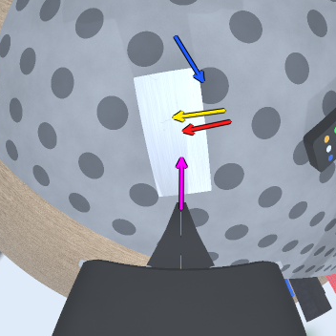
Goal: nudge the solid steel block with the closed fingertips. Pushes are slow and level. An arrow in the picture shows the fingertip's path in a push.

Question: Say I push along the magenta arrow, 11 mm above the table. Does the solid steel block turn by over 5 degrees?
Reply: No.
